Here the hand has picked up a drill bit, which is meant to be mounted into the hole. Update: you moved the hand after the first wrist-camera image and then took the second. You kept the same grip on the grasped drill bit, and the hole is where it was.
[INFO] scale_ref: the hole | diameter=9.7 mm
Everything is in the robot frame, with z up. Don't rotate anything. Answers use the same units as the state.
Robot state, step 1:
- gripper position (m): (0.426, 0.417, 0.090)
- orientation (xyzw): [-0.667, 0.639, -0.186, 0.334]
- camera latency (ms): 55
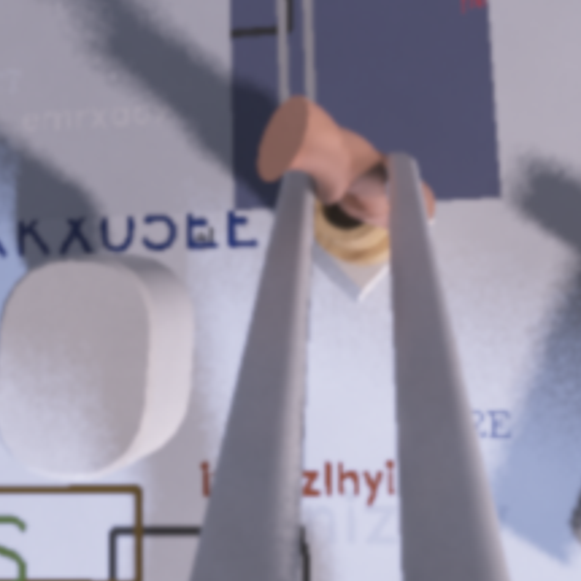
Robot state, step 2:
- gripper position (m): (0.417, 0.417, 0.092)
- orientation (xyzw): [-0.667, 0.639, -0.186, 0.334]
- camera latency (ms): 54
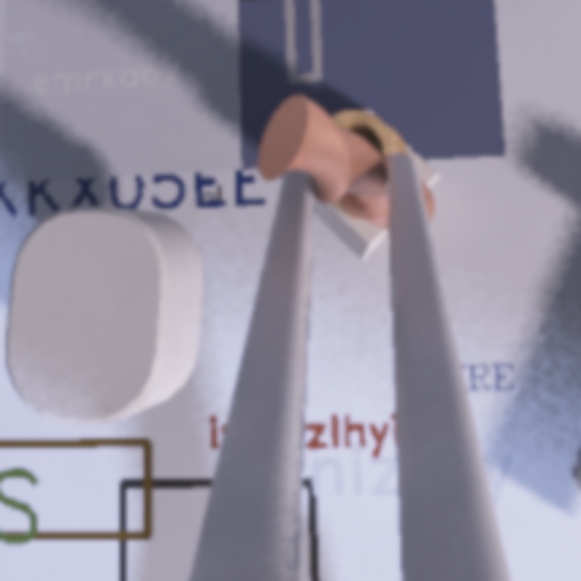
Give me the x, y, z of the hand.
(0.417, 0.417, 0.092)
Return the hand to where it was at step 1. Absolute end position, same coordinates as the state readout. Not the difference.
(0.426, 0.417, 0.090)
